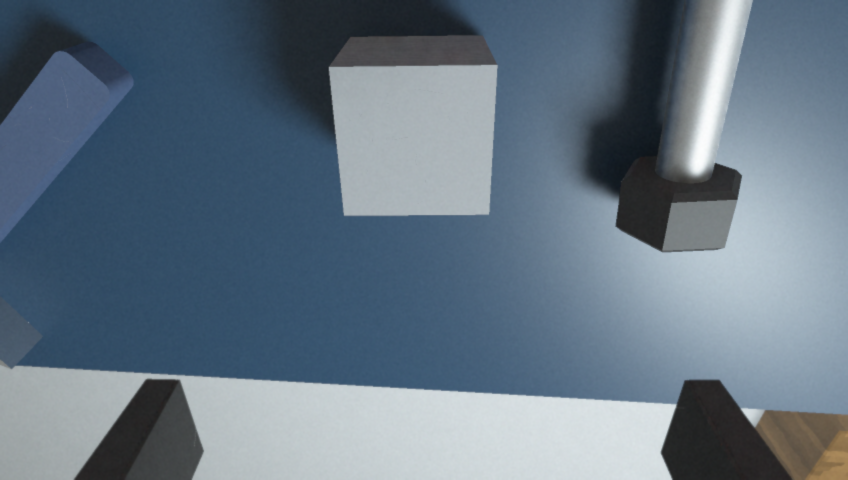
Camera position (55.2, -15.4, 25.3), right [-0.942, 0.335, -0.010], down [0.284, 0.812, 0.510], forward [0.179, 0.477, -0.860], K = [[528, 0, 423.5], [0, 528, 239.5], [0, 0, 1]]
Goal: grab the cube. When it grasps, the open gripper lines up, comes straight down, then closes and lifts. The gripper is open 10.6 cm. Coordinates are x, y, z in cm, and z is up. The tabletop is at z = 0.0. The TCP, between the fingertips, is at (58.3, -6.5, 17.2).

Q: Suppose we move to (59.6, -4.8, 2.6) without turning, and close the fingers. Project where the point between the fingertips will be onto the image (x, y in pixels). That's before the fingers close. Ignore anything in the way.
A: (416, 205)

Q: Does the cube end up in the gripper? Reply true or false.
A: false

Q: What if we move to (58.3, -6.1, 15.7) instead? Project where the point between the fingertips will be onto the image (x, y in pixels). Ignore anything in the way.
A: (436, 381)

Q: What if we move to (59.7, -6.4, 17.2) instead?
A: (375, 432)

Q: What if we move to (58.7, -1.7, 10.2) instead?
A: (463, 356)
